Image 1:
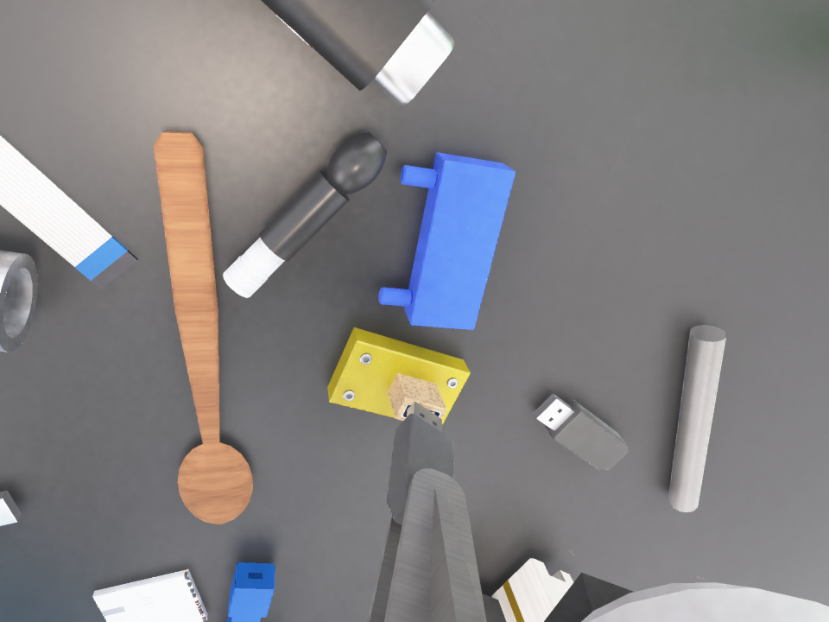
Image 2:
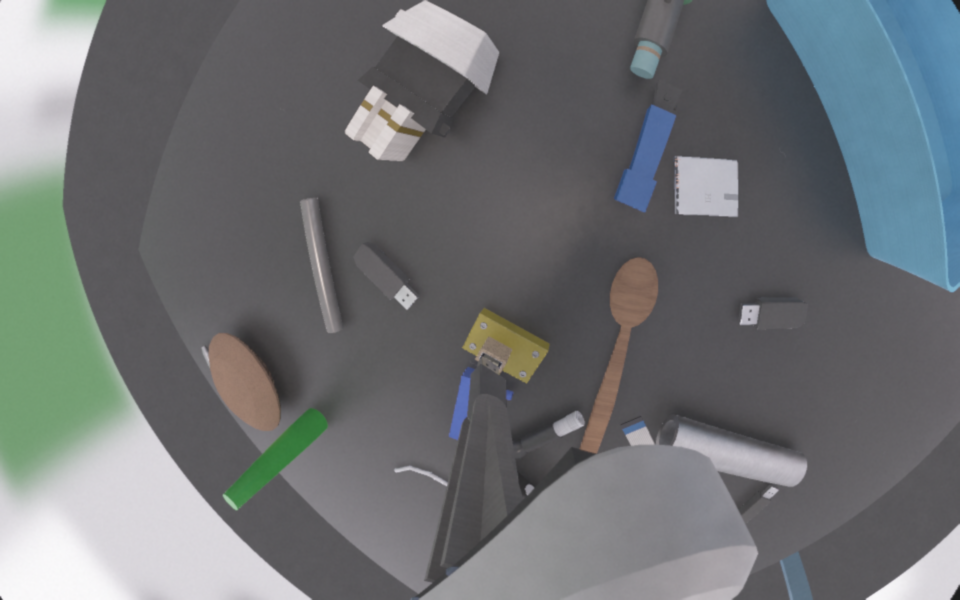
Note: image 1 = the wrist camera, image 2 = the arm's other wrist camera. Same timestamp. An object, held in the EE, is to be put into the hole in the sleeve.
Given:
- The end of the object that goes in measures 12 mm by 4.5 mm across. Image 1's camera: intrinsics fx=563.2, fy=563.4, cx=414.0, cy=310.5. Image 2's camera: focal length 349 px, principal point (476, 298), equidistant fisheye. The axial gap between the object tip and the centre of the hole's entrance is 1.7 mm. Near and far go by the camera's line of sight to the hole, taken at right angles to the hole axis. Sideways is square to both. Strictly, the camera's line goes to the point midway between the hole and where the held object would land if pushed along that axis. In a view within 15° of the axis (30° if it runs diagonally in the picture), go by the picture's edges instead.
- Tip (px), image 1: (424, 414)
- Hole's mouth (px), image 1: (421, 414)
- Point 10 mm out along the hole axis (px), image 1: (427, 432)
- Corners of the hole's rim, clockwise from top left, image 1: (408, 404), (440, 412), (434, 424), (402, 416)
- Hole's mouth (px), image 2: (490, 361)
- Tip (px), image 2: (488, 364)
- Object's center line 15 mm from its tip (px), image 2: (488, 380)
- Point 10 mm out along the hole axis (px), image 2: (486, 369)
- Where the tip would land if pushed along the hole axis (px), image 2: (489, 362)
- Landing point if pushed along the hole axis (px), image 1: (423, 411)

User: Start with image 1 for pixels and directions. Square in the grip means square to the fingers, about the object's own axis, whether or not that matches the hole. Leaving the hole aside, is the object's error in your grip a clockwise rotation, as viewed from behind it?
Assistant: Yes

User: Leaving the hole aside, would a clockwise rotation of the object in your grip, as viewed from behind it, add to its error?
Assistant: Yes

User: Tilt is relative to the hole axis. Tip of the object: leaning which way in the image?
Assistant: Right

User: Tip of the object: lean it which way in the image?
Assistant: Left

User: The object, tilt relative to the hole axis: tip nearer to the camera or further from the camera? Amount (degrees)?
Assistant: 8° further

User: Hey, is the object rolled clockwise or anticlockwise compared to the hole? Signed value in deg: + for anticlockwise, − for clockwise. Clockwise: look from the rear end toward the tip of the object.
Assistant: -13

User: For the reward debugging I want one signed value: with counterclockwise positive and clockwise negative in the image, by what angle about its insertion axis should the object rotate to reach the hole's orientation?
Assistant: 13°

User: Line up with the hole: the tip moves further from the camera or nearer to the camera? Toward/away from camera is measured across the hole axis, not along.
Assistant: Further

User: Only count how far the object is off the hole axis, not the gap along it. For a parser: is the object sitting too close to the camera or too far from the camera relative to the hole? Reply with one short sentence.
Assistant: It is too close to the camera.

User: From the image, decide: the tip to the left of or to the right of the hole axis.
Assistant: Right

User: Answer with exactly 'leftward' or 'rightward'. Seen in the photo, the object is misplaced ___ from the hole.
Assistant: rightward

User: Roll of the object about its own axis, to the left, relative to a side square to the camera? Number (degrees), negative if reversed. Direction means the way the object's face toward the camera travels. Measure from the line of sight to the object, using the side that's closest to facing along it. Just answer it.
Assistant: -35

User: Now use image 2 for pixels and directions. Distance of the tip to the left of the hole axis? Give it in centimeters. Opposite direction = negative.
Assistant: 0.03
